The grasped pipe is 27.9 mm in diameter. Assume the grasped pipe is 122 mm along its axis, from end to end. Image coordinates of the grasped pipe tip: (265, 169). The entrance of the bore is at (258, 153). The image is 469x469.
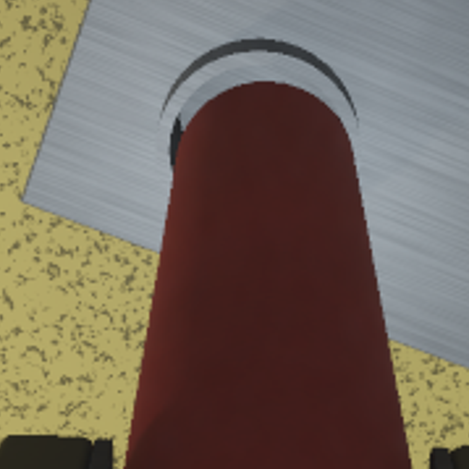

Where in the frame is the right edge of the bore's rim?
(347, 154)
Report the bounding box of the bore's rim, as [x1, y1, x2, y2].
[169, 65, 347, 236]
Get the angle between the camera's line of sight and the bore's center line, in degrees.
19
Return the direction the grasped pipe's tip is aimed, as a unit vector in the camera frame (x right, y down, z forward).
[-0.01, -0.47, 0.88]
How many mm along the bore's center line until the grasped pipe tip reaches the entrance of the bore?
7.3 mm
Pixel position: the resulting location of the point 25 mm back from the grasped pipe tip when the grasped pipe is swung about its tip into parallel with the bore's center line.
(265, 229)
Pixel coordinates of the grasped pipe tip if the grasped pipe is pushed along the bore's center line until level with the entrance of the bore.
(265, 154)
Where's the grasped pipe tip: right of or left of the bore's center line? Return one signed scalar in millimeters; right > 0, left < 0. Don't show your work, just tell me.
1.1
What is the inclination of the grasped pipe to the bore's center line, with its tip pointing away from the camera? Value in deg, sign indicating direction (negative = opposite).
0
